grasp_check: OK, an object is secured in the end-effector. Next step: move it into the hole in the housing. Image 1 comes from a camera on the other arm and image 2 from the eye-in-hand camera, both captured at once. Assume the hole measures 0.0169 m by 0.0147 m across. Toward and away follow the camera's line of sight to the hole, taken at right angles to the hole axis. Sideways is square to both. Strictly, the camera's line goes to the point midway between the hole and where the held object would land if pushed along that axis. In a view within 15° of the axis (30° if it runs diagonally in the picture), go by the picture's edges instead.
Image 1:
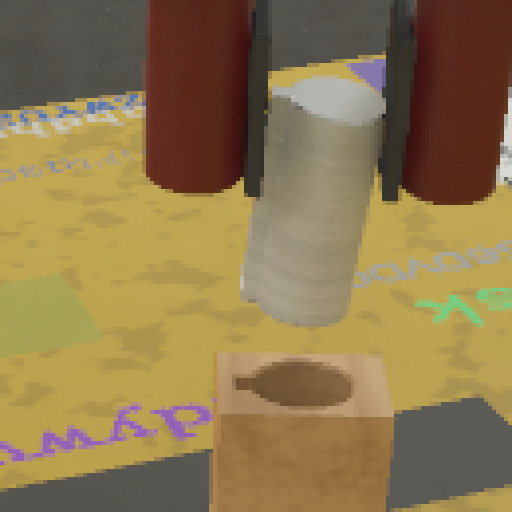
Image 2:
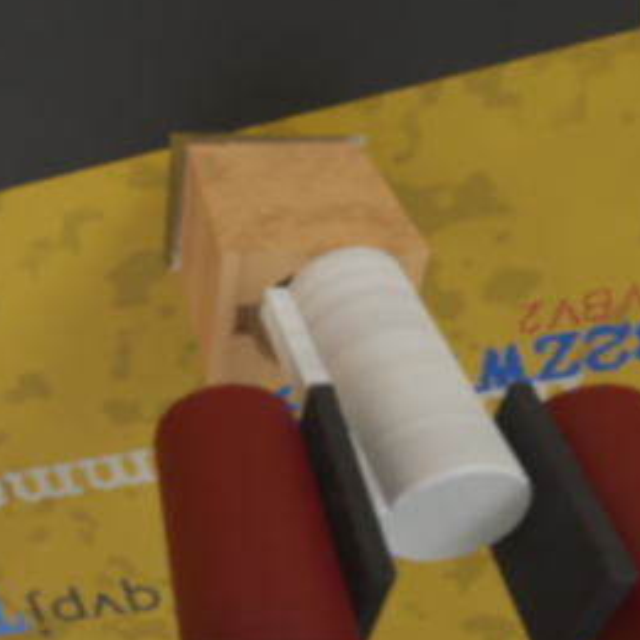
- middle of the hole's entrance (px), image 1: (302, 383)
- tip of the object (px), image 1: (301, 303)
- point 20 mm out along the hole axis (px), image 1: (311, 250)
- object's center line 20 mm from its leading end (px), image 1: (324, 177)
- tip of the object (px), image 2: (340, 294)
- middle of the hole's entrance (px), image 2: (313, 321)
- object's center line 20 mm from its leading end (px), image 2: (407, 424)
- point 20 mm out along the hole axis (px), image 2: (356, 424)
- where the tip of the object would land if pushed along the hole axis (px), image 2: (322, 257)
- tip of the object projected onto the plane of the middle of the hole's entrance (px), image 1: (297, 356)

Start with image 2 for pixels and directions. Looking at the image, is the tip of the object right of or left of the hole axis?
right

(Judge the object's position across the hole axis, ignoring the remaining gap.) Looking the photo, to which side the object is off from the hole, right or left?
Right

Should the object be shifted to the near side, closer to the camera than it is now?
No

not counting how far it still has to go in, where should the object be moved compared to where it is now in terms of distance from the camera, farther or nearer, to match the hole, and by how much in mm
farther, 8 mm

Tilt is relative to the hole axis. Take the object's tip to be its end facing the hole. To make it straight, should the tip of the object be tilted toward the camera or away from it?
The tip should be tilted 9.0° away from the camera.

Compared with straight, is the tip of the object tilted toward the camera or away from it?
The tip is tilted 9.0° toward the camera.

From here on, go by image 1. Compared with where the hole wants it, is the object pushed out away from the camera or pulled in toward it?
Pushed out

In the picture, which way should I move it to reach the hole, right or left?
right

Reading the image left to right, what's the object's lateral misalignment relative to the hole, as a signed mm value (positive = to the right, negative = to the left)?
-1 mm
